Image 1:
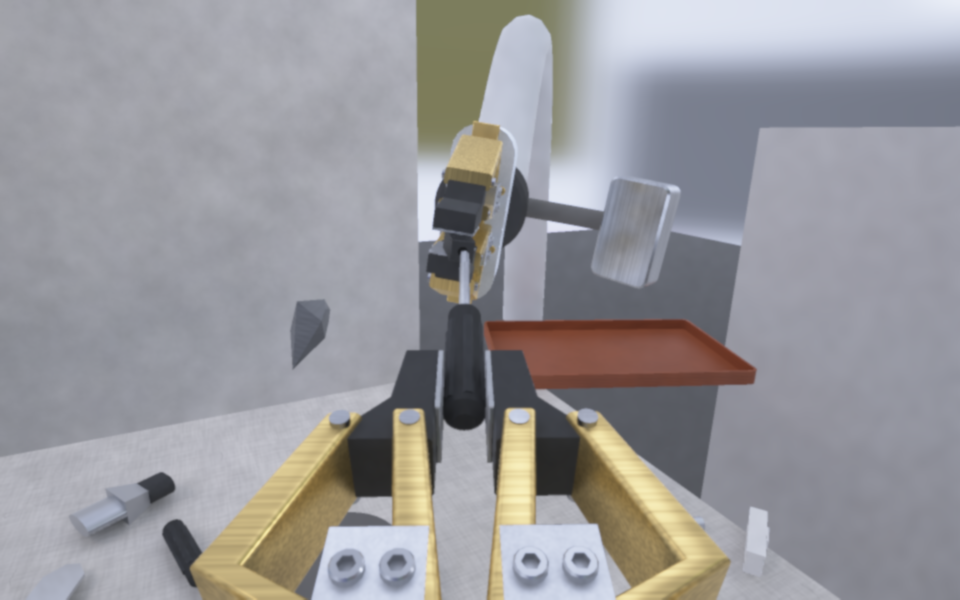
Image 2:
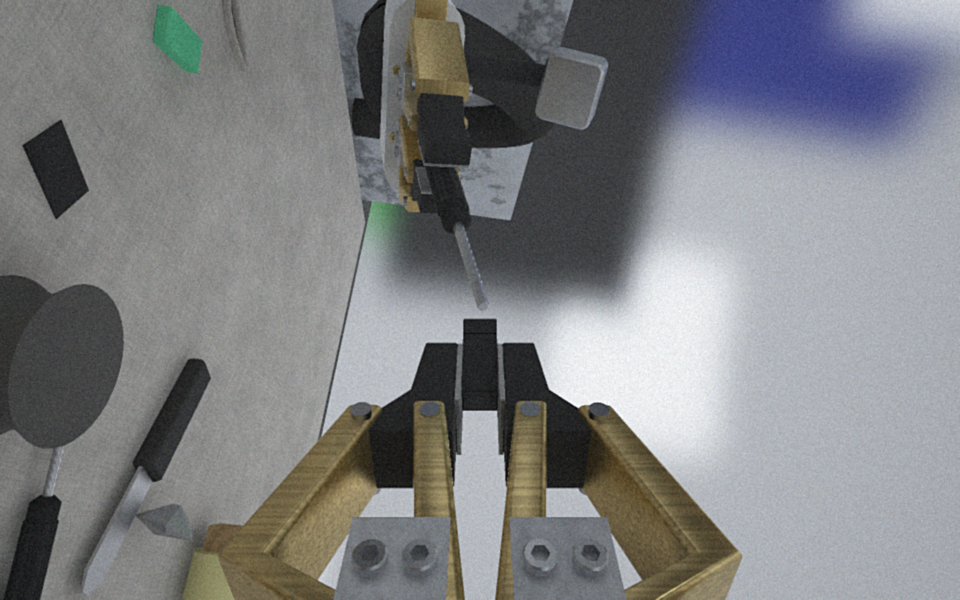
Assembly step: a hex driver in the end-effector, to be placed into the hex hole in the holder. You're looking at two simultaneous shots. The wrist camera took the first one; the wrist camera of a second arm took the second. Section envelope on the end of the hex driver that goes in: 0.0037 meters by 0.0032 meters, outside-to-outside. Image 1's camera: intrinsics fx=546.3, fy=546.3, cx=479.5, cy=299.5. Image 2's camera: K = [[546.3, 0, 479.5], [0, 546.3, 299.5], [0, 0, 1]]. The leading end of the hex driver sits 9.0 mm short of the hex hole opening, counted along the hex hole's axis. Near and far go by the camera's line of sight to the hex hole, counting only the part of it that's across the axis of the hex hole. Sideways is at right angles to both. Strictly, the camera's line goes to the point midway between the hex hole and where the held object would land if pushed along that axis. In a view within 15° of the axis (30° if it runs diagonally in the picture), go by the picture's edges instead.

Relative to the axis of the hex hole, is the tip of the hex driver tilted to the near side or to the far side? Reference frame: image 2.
Near side
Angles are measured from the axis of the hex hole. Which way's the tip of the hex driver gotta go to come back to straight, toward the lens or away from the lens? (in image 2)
Away
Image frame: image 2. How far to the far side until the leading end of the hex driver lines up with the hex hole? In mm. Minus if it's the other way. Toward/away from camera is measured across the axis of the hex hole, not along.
-0.8
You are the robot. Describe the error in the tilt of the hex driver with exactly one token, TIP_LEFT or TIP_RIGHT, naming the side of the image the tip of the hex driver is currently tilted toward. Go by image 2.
TIP_RIGHT
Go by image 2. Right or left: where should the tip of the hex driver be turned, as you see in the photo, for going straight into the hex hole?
left
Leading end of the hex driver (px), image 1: [464, 254]
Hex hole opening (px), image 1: [462, 251]
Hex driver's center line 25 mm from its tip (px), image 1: [464, 284]
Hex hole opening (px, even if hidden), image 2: [480, 328]
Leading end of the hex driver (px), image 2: [483, 306]
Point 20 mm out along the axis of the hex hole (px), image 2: [480, 278]
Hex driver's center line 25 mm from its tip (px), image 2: [468, 258]
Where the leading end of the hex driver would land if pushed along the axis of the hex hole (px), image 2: [483, 330]
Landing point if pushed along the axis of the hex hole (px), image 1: [461, 249]
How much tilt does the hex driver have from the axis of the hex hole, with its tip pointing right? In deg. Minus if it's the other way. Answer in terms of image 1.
13
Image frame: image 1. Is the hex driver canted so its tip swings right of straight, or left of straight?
Right
